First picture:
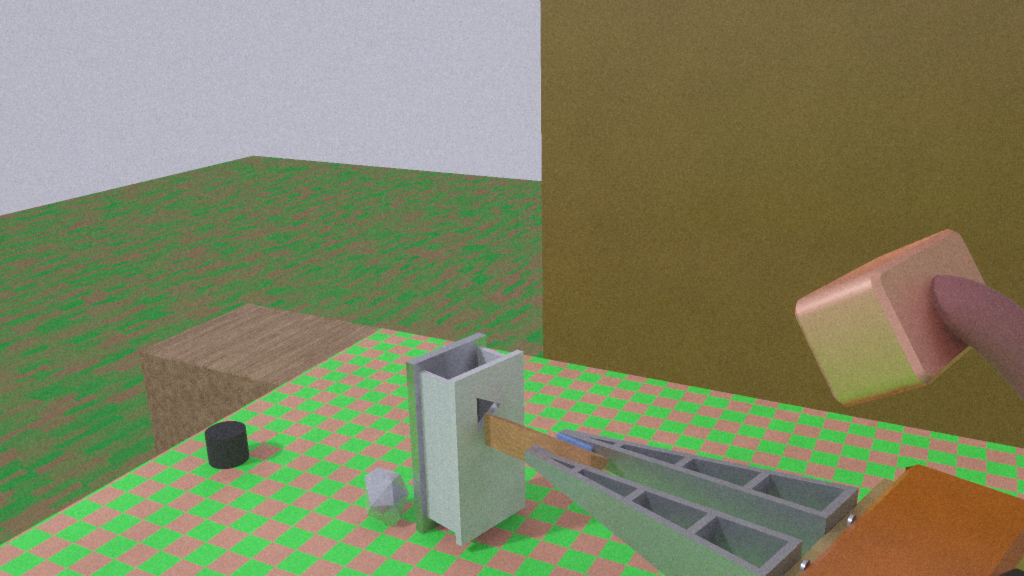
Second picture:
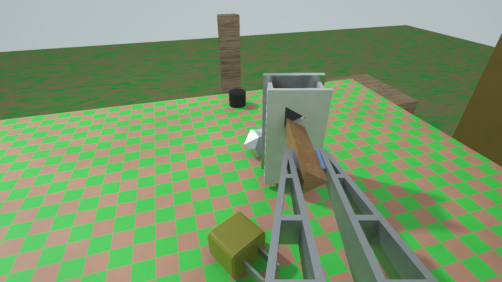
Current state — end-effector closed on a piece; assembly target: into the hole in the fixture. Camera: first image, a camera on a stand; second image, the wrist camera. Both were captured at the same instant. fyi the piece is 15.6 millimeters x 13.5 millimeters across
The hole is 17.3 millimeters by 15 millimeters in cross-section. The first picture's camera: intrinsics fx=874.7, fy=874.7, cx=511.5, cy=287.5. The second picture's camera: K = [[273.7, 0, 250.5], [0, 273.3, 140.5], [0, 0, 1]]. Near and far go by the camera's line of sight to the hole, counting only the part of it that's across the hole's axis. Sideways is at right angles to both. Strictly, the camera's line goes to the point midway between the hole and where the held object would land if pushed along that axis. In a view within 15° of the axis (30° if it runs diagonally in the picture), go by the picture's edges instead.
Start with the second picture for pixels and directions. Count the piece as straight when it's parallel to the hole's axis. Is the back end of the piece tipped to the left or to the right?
right

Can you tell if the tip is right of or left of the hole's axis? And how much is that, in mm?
Left, 2 mm

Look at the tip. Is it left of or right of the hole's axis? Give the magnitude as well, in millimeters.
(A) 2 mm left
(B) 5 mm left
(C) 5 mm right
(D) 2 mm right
A

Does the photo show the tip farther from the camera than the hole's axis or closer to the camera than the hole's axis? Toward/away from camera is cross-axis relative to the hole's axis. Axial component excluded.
Farther

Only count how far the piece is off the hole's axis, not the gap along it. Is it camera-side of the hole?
No.

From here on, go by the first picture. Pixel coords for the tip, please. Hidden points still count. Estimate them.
(491, 425)

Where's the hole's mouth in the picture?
(485, 411)

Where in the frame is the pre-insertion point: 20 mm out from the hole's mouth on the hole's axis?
(518, 425)

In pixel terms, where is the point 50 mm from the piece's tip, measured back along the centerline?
(581, 461)

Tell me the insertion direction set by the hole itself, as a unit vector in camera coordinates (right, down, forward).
[-0.73, -0.21, 0.65]

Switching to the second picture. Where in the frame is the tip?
(292, 127)

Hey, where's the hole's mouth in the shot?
(291, 117)

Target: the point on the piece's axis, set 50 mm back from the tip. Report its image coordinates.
(308, 172)

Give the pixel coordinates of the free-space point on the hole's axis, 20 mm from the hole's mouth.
(296, 132)

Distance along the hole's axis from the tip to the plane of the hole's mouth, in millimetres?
3 mm

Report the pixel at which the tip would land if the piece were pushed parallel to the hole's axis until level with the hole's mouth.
(291, 125)

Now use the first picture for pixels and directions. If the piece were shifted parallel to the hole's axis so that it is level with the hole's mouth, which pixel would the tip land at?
(486, 423)
